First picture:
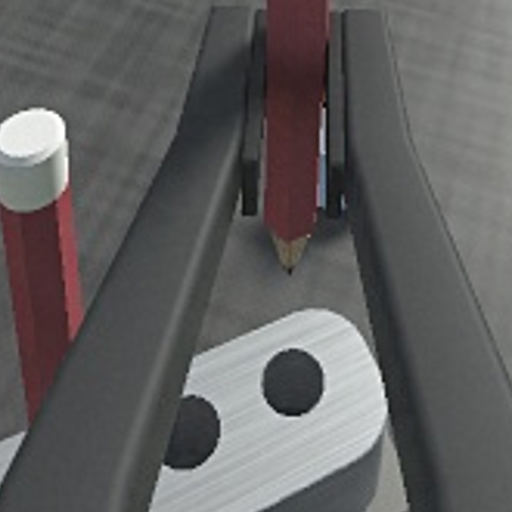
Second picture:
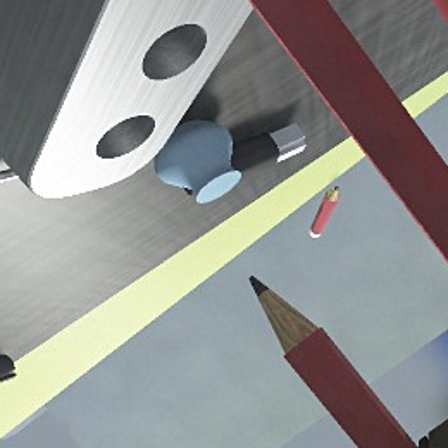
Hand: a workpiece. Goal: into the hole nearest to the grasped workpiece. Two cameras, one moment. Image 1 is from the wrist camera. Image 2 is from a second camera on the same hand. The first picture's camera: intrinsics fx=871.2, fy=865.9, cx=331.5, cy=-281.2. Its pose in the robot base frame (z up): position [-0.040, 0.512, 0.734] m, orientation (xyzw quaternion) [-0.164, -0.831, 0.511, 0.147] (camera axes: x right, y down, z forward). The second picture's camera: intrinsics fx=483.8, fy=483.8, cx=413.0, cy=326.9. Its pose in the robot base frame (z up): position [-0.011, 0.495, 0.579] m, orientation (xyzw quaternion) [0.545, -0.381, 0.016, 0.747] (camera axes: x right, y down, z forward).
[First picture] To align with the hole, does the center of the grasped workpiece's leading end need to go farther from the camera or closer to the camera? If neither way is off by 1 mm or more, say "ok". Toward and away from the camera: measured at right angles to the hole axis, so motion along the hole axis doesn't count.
Farther
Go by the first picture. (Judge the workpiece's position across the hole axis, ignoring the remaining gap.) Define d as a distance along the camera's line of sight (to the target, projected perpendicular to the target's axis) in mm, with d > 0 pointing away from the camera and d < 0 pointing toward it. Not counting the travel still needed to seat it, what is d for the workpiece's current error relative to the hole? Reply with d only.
-2.6
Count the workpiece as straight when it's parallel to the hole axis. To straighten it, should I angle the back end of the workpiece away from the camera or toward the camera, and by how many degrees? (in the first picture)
Away from the camera, 5 degrees
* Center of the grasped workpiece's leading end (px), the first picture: [289, 272]
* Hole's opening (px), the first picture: [293, 381]
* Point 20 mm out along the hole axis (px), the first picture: [295, 319]
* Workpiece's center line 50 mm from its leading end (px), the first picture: [295, 94]
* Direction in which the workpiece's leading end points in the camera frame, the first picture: [-0.04, 0.89, 0.45]
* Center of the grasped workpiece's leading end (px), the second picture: [250, 277]
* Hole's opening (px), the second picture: [126, 137]
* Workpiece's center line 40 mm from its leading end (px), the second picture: [365, 418]
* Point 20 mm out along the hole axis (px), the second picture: [193, 215]
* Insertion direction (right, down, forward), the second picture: [-0.61, -0.77, -0.18]
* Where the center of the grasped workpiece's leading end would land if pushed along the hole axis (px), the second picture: [124, 130]
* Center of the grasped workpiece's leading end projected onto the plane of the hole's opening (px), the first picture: [284, 394]
